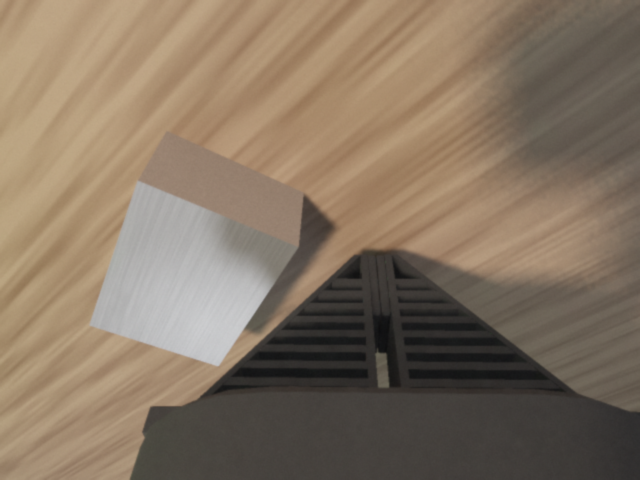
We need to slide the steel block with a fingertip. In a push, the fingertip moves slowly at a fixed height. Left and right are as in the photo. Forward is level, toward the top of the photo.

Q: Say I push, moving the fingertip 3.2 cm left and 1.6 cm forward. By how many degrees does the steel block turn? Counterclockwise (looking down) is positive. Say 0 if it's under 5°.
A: 34

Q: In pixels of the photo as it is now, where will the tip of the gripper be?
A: (249, 227)

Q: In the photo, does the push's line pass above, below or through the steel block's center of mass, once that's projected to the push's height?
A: Above it

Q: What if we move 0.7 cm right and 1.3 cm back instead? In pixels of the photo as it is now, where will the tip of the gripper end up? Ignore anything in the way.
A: (394, 309)

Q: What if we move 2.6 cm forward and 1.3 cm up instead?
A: (387, 229)
